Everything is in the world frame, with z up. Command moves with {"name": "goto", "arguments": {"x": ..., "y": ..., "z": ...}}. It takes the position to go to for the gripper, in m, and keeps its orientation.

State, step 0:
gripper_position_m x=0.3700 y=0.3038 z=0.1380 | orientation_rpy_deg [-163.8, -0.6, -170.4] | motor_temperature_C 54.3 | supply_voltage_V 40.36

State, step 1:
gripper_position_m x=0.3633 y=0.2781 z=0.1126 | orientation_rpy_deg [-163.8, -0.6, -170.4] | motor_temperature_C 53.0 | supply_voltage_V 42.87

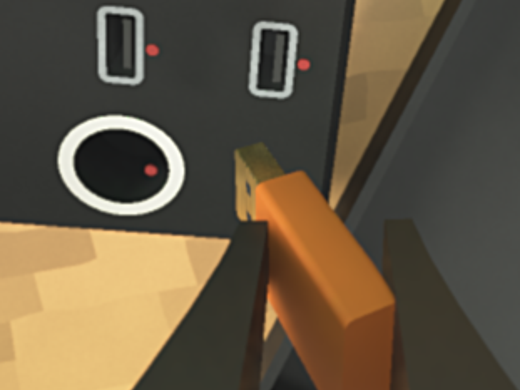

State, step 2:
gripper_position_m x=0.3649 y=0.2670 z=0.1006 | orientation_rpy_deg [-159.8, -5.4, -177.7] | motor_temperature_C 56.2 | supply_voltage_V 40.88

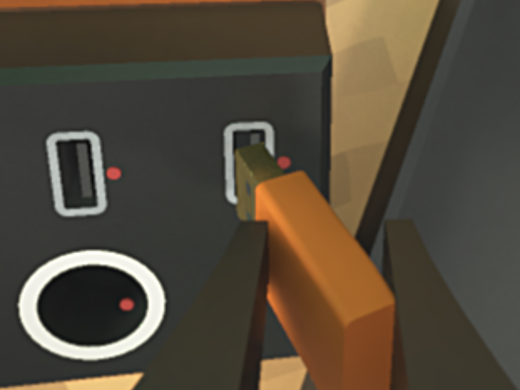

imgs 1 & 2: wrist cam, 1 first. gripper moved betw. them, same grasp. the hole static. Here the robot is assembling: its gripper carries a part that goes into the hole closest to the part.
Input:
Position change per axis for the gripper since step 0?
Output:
x=-0.0051 y=-0.0368 z=-0.0374
